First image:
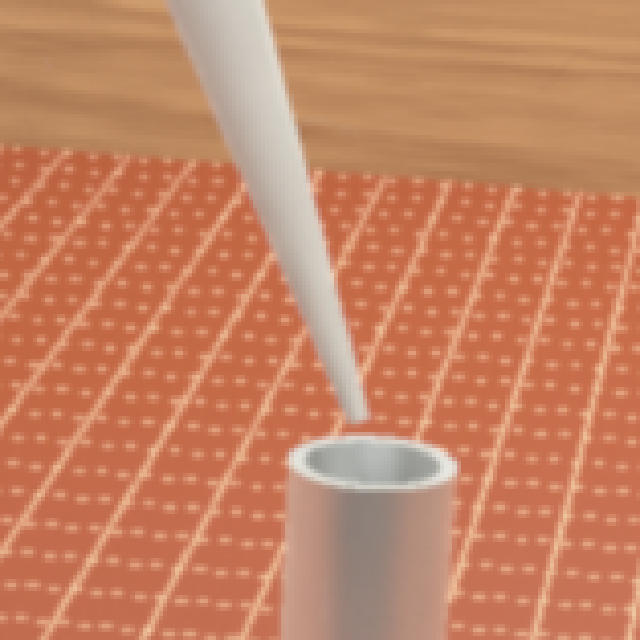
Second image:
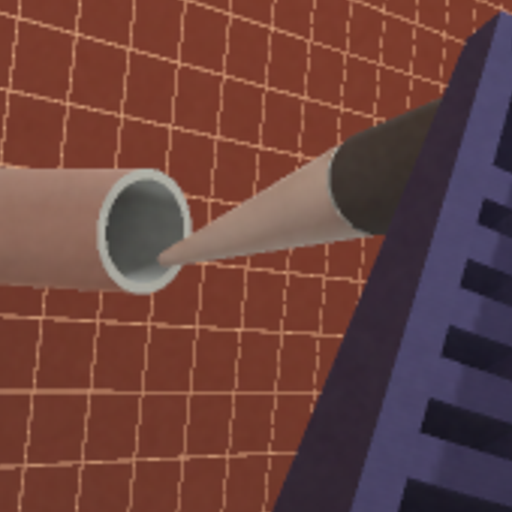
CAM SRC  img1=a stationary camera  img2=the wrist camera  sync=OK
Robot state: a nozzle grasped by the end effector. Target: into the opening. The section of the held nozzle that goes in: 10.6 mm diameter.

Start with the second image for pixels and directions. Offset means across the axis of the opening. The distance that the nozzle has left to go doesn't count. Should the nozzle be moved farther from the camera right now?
Yes
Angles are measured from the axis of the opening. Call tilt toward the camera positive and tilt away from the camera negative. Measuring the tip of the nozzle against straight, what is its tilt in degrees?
-23°
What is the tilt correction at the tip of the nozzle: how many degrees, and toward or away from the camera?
23° toward the camera
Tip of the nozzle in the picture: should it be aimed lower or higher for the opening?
higher
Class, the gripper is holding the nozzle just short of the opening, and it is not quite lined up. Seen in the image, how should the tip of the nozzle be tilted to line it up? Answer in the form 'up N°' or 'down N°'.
up 10°
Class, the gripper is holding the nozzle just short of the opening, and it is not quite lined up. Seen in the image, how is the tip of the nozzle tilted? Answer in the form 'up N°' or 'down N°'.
down 10°
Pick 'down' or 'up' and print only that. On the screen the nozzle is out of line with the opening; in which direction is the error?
down
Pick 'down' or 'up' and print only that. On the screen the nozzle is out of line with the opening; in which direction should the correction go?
up
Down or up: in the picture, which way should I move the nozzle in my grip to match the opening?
up
